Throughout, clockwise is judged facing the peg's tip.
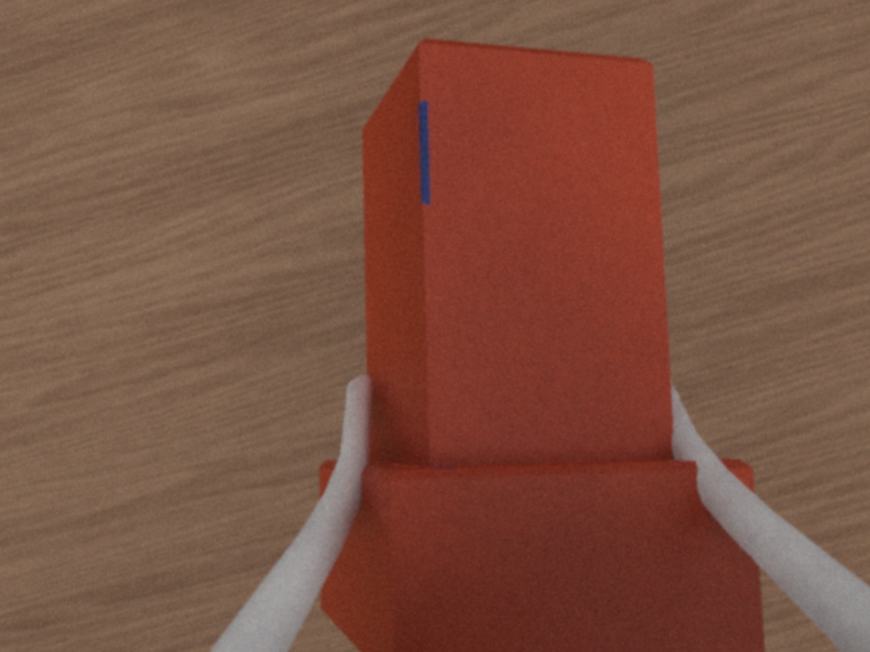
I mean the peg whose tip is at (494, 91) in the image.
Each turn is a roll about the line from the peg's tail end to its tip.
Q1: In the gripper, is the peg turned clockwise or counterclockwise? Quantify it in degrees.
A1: 17.6° counterclockwise

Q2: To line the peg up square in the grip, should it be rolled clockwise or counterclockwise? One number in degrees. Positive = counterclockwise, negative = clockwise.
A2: -17.6
